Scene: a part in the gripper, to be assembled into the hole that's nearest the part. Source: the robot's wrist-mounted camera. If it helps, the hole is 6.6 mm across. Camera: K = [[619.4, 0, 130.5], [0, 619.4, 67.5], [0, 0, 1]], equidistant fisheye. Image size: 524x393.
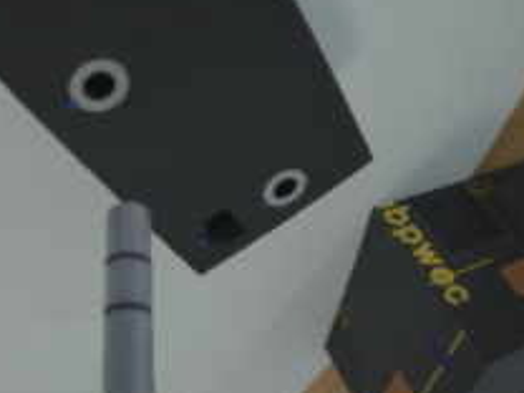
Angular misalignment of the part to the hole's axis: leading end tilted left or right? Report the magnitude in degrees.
right, 16°
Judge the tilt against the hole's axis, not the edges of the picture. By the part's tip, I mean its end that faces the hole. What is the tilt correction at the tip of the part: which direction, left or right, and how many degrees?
Left, 16°
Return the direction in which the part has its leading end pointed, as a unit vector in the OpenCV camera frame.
[0.00, -0.67, 0.74]
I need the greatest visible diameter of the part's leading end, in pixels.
30 px
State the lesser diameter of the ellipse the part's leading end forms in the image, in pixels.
17 px
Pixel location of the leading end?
[128, 209]
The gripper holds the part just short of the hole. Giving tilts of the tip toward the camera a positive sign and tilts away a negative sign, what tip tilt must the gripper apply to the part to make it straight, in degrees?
-8°
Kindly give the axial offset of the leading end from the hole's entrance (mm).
34.5 mm
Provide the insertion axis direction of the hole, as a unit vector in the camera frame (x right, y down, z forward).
[-0.24, -0.50, 0.84]
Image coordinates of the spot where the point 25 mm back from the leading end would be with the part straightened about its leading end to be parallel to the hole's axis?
[178, 349]
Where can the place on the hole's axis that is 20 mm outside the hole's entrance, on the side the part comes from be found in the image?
[123, 149]
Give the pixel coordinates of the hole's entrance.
[99, 85]
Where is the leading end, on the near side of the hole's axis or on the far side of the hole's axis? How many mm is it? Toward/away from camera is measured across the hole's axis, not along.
near side, 1.0 mm
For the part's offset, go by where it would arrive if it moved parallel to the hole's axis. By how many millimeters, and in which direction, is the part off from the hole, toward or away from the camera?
1.0 mm toward the camera
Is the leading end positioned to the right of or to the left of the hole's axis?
left
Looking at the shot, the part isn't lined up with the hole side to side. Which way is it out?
Left
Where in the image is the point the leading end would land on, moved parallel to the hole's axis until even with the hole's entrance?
[85, 86]
